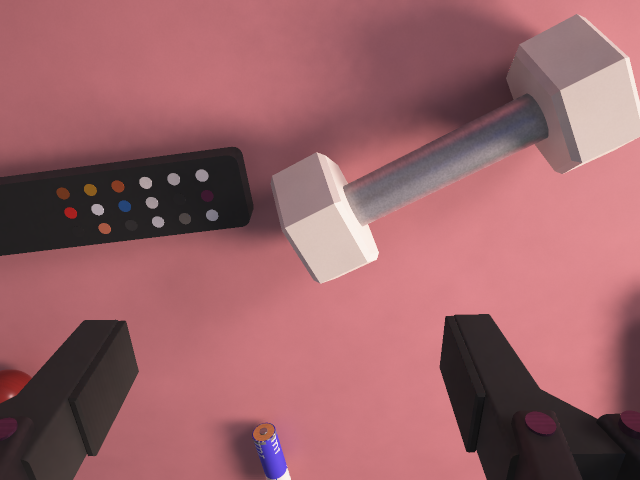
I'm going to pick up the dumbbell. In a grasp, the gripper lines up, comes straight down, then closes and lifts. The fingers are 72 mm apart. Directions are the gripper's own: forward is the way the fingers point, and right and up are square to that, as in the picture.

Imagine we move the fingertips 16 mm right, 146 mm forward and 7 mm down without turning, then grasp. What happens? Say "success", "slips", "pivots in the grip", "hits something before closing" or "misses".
hits something before closing

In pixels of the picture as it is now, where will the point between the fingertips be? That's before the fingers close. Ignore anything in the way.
(339, 172)

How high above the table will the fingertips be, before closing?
31 mm
